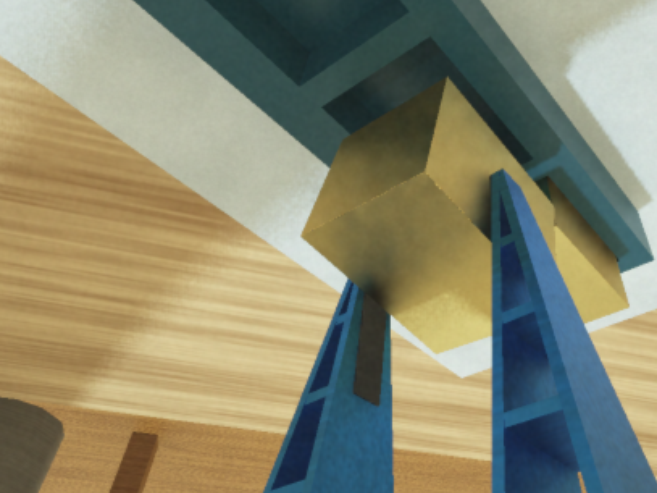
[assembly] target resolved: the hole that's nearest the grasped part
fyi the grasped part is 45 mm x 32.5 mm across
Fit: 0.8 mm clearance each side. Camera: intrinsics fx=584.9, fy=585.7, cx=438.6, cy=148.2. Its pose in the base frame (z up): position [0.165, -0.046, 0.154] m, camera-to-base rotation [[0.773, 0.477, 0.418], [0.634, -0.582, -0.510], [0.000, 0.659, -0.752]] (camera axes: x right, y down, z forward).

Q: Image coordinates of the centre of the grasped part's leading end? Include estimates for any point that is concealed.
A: (449, 173)

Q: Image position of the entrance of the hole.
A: (431, 134)

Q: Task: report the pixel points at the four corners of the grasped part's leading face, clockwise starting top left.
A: (342, 139), (447, 76), (554, 206), (451, 250)

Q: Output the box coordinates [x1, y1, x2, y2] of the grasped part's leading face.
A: [342, 76, 554, 250]

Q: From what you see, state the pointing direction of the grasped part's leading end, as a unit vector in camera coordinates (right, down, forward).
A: [0.13, -0.61, 0.79]

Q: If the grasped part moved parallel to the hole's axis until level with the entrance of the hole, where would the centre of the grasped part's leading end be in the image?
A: (449, 144)

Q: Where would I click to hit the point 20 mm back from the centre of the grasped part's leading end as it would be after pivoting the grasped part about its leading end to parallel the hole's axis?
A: (451, 235)

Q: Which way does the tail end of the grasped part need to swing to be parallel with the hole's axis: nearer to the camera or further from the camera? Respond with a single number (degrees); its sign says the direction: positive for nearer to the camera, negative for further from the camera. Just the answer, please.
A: -4

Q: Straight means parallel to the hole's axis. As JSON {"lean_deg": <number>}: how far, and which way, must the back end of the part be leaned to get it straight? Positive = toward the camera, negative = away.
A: {"lean_deg": -4}

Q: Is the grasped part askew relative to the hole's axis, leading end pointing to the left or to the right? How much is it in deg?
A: 7° right

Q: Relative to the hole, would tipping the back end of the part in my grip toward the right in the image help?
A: Yes

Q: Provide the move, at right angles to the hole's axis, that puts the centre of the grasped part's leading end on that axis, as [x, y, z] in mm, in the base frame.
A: [-5.8, -0.1, 0.0]

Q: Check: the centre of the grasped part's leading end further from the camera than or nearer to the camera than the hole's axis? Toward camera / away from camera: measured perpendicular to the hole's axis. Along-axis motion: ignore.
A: Further

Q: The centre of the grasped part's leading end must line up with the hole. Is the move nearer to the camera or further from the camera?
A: Nearer

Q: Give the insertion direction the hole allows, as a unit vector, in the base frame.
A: [0.00, 0.00, -1.00]
